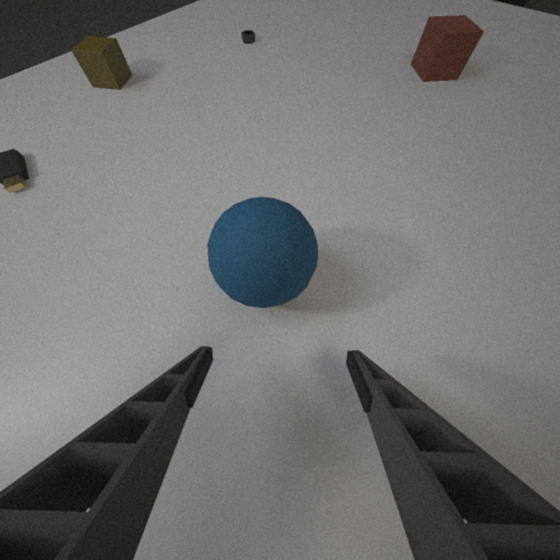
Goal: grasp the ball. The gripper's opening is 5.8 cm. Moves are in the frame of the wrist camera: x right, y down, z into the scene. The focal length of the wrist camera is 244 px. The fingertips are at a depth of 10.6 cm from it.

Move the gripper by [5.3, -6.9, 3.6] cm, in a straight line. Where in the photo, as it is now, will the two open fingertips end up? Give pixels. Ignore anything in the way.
[320, 216] and [420, 218]

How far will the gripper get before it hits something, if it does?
About 3.0 cm
